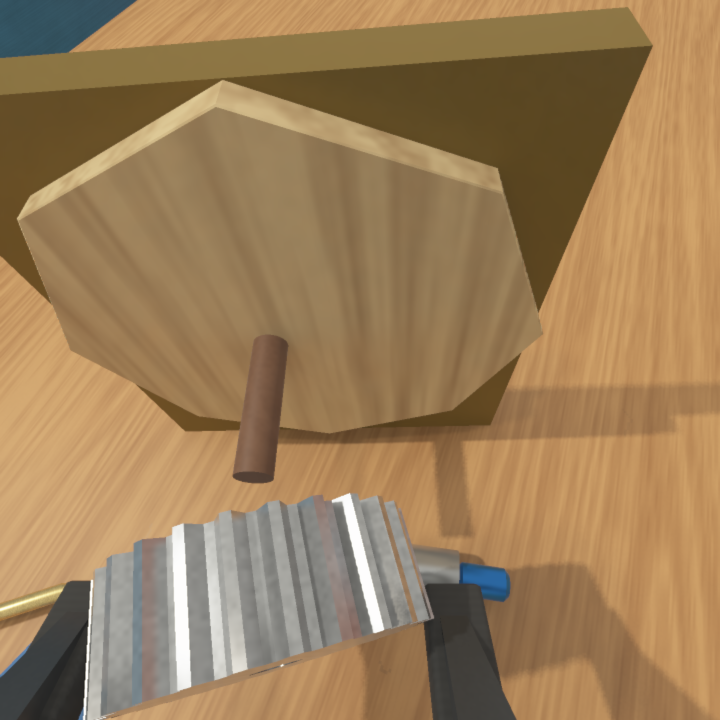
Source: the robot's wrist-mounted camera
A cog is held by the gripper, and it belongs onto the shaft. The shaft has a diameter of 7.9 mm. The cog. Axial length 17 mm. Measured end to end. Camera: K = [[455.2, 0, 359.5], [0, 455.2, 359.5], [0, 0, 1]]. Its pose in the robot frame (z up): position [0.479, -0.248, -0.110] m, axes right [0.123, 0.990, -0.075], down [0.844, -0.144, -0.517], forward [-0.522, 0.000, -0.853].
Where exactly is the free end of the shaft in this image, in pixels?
(253, 477)
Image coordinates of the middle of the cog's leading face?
(260, 550)
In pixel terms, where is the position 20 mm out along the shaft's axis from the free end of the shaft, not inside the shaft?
(238, 593)
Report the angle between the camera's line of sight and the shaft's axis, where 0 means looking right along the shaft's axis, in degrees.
73.9°
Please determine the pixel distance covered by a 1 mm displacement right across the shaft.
5.3
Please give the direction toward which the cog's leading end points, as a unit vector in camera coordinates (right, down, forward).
[-0.25, -0.81, 0.53]
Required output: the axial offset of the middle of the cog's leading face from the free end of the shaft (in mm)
13.5 mm
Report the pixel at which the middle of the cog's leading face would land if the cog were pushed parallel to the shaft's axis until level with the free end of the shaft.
(269, 474)
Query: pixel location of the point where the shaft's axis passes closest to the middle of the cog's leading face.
(243, 552)
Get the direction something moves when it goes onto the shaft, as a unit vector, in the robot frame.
[-0.99, 0.13, 0.00]
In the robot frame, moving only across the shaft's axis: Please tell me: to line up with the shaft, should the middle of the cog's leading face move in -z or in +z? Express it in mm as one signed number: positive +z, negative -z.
-2.1
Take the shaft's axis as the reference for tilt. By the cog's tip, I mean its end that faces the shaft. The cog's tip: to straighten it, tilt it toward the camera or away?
Toward, by 5.3°.
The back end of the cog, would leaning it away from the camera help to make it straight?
Yes
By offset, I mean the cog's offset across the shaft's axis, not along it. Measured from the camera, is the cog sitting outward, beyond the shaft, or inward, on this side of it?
Inward
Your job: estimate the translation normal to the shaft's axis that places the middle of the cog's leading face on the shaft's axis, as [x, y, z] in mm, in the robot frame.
[-0.5, -3.7, -2.1]
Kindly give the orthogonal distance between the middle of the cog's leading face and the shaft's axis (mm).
4.3 mm
